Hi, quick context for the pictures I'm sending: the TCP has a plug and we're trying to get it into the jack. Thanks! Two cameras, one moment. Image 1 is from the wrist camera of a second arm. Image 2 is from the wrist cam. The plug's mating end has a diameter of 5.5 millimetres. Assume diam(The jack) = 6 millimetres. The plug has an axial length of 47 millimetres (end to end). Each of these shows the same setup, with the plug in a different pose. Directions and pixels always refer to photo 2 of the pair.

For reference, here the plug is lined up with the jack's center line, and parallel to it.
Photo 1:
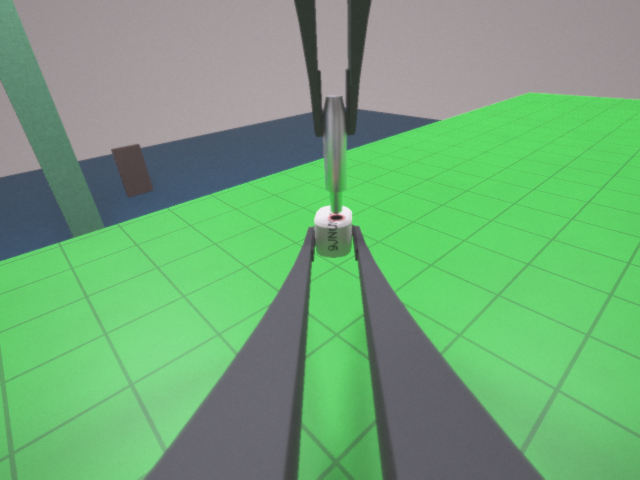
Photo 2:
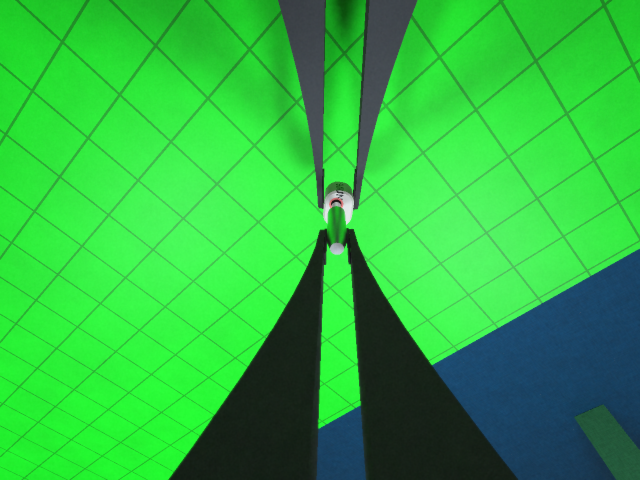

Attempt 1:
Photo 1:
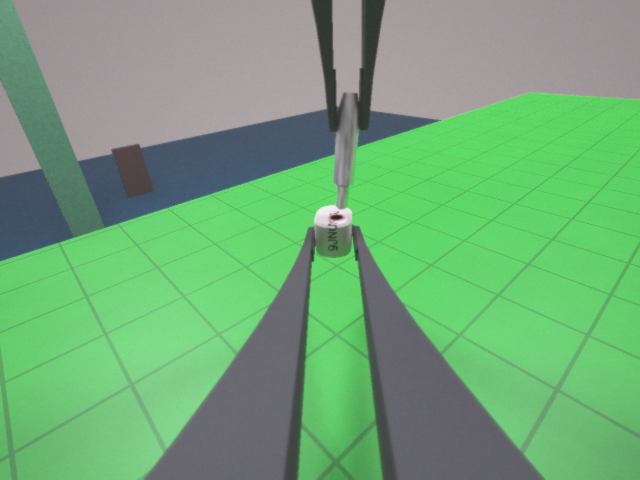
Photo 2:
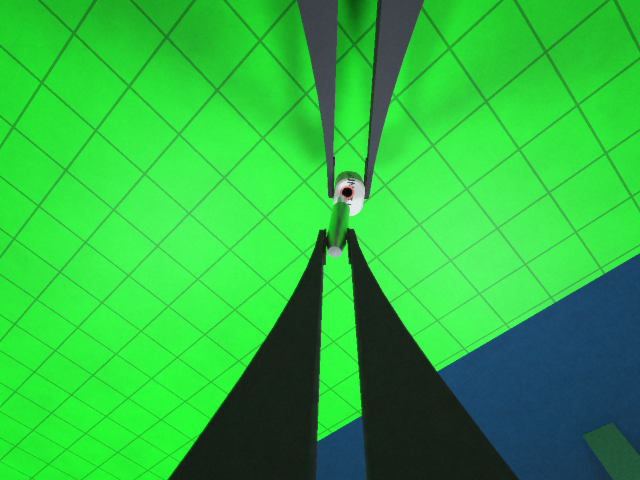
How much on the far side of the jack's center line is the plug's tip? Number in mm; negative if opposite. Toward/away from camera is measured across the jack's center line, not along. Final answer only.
3
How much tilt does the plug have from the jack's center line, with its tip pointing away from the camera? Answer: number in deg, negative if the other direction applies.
-9
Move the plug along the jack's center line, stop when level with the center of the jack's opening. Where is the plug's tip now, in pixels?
[342, 197]
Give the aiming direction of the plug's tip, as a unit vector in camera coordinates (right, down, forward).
[0.13, -0.58, 0.80]
